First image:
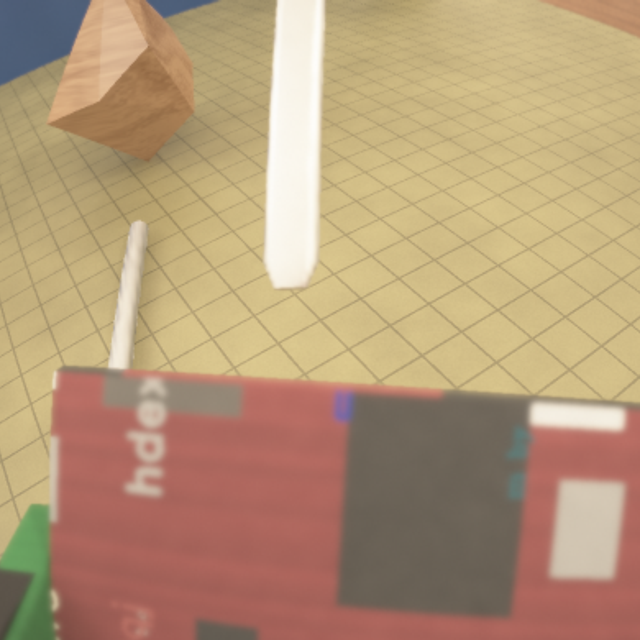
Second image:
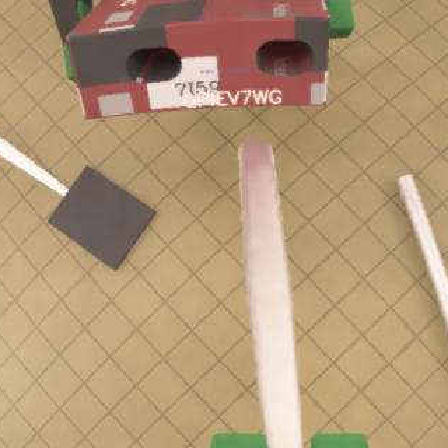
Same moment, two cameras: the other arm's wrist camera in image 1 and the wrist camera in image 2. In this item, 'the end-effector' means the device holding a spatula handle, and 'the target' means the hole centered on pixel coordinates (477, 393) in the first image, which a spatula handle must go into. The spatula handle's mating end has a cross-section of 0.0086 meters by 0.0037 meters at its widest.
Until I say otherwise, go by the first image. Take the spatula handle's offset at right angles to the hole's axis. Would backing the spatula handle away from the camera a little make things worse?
Yes
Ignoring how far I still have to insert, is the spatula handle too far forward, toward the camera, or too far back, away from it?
It's too far back.
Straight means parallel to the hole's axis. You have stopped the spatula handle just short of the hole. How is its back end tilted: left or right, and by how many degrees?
Left, 3.8°
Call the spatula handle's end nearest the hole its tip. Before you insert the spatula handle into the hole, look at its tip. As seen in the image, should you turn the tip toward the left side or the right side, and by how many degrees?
The left side, 3.8 degrees
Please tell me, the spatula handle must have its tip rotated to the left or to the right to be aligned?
To the left.
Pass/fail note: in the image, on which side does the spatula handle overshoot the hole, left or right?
Left
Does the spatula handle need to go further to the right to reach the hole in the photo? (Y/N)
Y
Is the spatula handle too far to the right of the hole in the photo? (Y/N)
N
